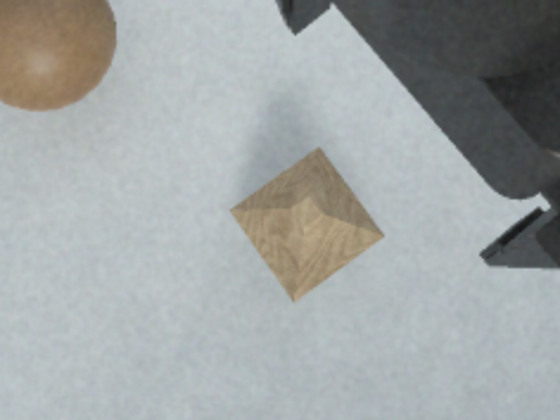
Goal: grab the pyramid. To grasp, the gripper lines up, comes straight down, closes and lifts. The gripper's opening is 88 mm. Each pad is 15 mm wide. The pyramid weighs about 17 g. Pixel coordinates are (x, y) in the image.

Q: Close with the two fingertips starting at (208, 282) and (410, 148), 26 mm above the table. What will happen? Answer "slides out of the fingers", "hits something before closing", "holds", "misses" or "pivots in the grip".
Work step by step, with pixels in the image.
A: Way in: clear.
The fingers overlap it by 11 mm from their tips.
Width at the pads: 17 mm
Once gripped, the pads press on it about 25° from head-on.
Weight: about 17 g
Center of mass: (306, 219), 1 mm horizontally from the middle of where it's gripped
The pads can hold that.
Answer: holds
